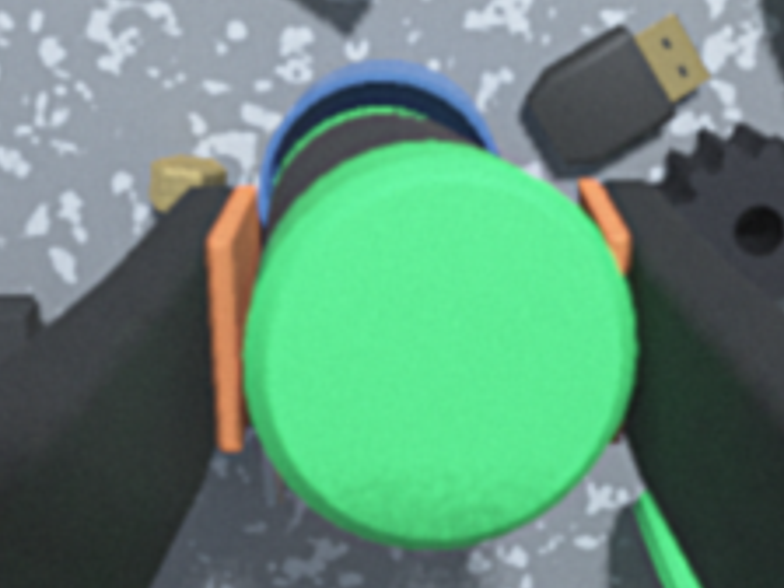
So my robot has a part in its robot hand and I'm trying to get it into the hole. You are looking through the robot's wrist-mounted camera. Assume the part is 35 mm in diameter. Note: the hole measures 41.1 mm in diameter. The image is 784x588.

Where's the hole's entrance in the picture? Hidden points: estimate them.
(382, 194)
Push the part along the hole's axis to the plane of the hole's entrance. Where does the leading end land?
(382, 187)
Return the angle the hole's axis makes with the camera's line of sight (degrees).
16 deg
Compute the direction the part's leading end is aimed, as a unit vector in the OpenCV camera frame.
[-0.13, -0.01, 0.99]
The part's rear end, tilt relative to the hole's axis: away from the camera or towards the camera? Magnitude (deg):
towards, 8 deg
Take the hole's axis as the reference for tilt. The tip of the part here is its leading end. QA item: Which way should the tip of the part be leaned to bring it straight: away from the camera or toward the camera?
The tip should be leaned 8° toward the camera.
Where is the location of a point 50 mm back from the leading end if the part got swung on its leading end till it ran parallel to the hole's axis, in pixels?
(361, 355)
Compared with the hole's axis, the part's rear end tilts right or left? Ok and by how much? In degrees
right, 6 deg
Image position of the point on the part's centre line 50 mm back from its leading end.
(418, 298)
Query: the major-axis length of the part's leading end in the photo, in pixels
196 px
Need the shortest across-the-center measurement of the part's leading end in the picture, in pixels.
190 px
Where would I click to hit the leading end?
(378, 217)
